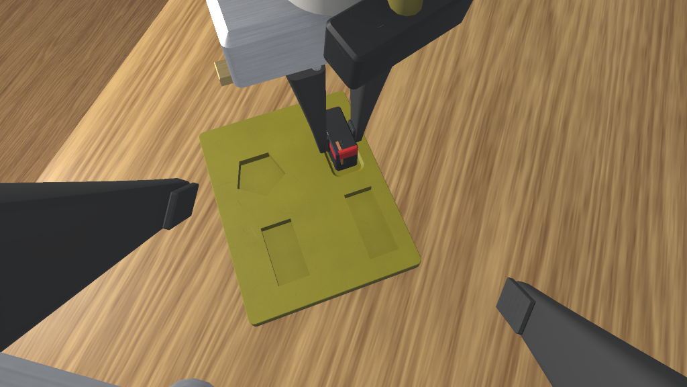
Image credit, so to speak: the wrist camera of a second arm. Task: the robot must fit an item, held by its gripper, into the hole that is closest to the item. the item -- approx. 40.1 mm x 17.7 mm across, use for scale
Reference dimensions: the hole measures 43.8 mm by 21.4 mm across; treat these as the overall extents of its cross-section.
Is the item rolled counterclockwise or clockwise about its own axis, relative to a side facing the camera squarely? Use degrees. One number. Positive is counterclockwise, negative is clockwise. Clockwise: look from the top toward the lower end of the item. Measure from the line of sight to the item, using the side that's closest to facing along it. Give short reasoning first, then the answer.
Across its lower end, its midline runs from (328, 150) to (347, 144)
Square to the camera, that would run from (327, 147) to (348, 147)
So it's rolled about 19° counterclockwise
Answer: 19
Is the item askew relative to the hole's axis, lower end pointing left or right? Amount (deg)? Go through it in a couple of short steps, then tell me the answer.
Lower end at (338, 147)
20 mm back along its center line: (337, 133)
If it were straight, that would be at (337, 133)
The difference has a component of 0.1 px right
At about 1.37 px/mm, that's 0.1 / 1.37 = 0.1 mm
Its top leans asin(0.1 / 20) = 0° that way
Answer: 0 degrees
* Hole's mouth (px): (339, 148)
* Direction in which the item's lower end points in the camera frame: [0.01, 0.43, 0.90]
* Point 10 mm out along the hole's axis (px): (339, 141)
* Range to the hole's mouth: 34.8 cm
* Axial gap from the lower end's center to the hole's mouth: 1.1 mm
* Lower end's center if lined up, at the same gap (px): (339, 147)
